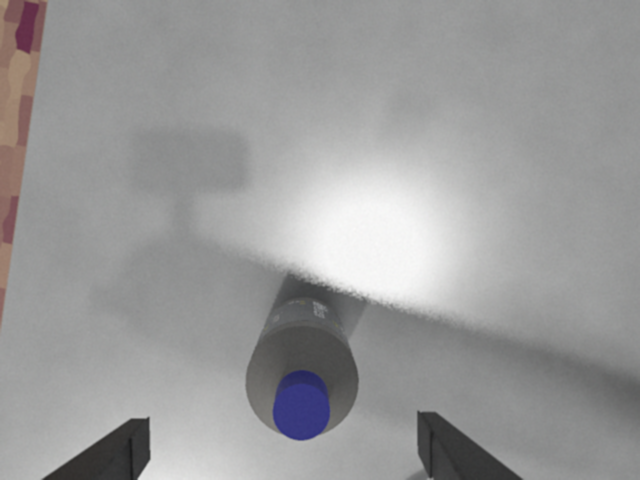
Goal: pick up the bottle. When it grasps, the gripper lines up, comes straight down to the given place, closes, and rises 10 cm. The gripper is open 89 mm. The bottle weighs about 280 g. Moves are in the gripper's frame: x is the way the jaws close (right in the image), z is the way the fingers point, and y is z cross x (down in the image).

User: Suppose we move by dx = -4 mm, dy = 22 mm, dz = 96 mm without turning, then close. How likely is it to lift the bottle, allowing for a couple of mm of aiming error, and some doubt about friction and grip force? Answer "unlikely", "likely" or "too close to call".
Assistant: likely

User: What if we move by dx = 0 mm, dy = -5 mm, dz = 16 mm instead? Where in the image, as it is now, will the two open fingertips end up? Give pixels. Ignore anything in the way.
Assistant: (163, 406) and (407, 401)

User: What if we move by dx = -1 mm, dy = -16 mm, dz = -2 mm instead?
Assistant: (145, 393) and (416, 388)

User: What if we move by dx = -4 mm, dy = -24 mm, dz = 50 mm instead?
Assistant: (175, 332) and (382, 328)

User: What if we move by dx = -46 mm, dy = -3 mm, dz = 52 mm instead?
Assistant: (79, 381) and (285, 376)

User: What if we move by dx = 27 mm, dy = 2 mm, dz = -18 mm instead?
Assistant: (223, 467) and (519, 460)
